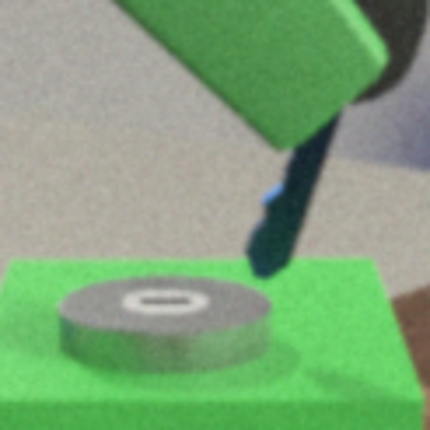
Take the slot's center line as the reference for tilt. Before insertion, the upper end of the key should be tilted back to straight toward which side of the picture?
Left
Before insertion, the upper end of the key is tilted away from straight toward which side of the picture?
Right
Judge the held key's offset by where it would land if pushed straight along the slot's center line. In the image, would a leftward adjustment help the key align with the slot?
Yes
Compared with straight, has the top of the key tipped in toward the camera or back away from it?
It has tipped 11 degrees in toward the camera.
